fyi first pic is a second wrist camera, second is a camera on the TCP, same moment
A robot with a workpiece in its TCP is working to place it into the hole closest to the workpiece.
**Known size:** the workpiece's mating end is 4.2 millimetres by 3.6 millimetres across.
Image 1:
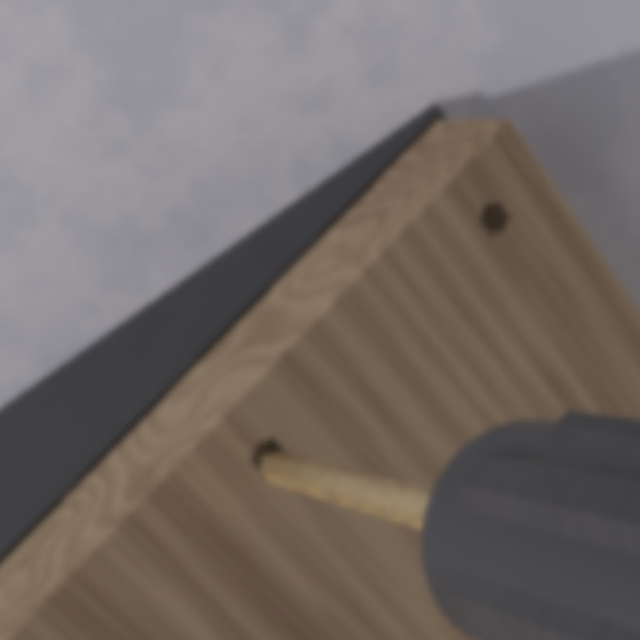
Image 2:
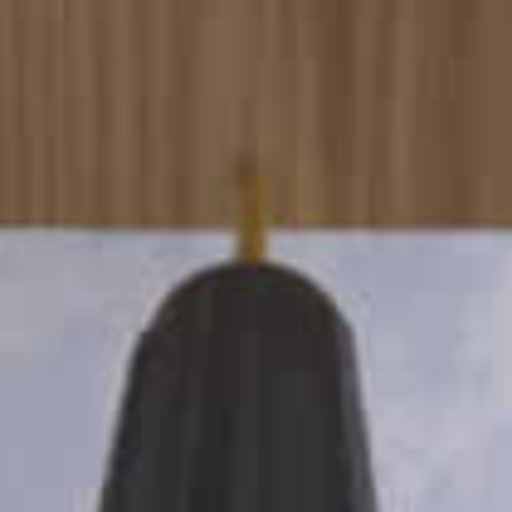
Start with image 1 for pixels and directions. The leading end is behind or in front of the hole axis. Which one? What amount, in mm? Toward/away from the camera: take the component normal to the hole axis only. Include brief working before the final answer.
Leading end at (274, 467), hole at (269, 457)
Gap along the axis ≈ 1.4 mm
Pushed straight in, it lands at (269, 465)
Its miss has a component of 2.6 px away from the viewer
Scale that way ≈ 7.28 px/mm
Offset = 2.6 / 7.28 = 0.4 mm
So: behind, 0.4 mm
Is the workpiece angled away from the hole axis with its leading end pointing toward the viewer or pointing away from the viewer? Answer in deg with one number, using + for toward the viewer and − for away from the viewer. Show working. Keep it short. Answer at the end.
Leading end at (274, 467)
50 mm back along its center line: (436, 512)
If it were straight, that would be at (485, 543)
The difference has a component of 54.5 px toward the viewer
At about 8.32 px/mm, that's 54.5 / 8.32 = 6.6 mm
Its back end leans asin(6.6 / 50) = 8° that way, so its leading end points away from the viewer
So: -8
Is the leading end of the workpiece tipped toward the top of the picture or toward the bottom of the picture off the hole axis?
down
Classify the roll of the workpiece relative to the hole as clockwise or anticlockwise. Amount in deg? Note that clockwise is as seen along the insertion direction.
Hard to tell from this view: probably between 8° clockwise and 22° anticlockwise. A closer look or another angle would help.
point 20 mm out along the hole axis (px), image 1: (343, 483)
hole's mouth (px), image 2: (249, 175)
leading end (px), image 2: (254, 172)
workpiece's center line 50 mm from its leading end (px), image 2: (250, 290)
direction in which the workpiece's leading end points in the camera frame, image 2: [0.01, -0.27, 0.96]
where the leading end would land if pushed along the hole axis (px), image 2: (255, 170)
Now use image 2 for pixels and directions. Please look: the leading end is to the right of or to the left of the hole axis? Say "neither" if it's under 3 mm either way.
neither
